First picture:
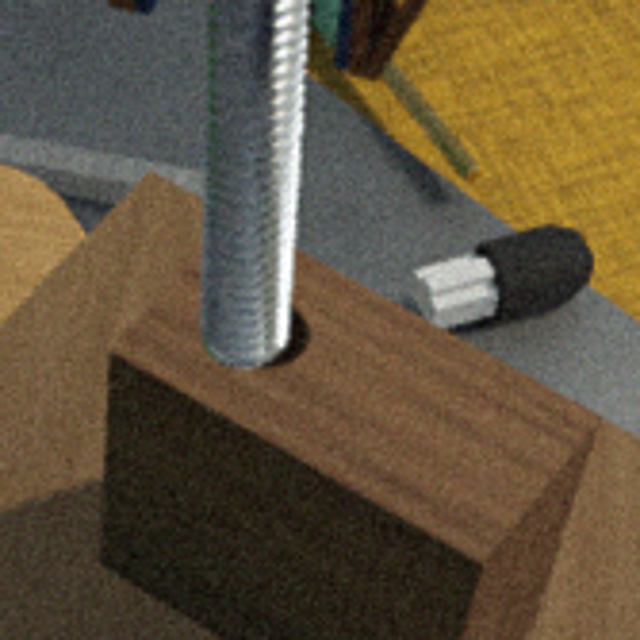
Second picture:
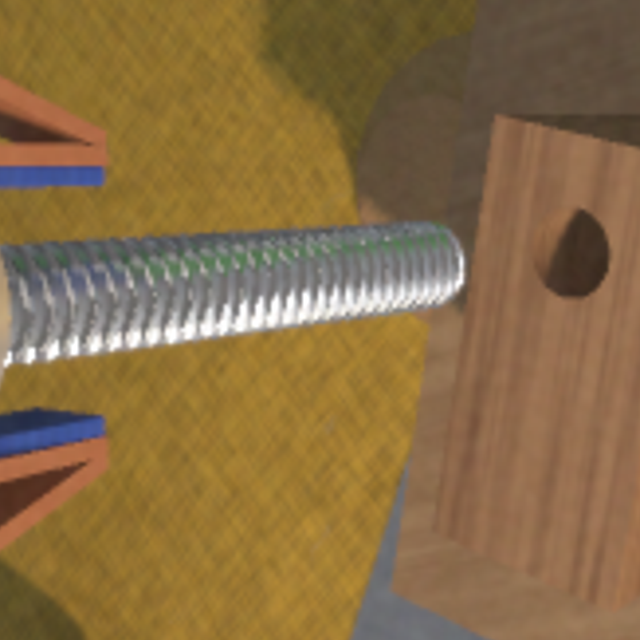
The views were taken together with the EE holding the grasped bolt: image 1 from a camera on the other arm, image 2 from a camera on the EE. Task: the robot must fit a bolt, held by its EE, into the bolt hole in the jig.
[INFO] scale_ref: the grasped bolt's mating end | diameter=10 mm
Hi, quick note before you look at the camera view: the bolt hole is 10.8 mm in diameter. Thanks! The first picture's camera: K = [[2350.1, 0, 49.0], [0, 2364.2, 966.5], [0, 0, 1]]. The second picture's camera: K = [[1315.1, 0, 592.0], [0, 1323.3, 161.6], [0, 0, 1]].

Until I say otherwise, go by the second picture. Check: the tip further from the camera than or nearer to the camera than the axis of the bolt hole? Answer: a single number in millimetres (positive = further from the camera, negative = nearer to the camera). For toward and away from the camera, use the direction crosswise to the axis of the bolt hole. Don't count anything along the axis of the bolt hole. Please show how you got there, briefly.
The second picture: tip at (433, 264), bolt hole at (570, 252)
The first picture: tip at (242, 338), bolt hole at (265, 332)
Let g be the gap along the axis, d the offset away from the second picture's camera, and s the offset downward in the second picture
s ≈ -1.2 mm
In the second picture it looks 15.5 mm out along the axis: 0.54 g + 0.84 d + 0.01 s = 15.5
In the first picture it looks -0.9 mm out along the axis: 0.67 g - 0.73 d - 0.09 s = -0.9
Solving: g = 10.9 mm, d = 11.4 mm
So: 11.4
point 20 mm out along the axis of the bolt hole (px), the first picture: (281, 210)
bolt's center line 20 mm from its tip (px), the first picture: (248, 210)
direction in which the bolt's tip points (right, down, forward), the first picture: [0.04, 0.44, 0.90]
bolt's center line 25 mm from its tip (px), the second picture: (268, 279)
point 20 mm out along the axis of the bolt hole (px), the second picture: (466, 270)
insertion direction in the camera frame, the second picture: [0.52, -0.03, 0.85]
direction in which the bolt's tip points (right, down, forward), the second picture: [0.55, 0.00, 0.84]
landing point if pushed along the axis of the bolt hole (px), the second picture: (490, 255)
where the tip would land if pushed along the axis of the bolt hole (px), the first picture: (234, 402)
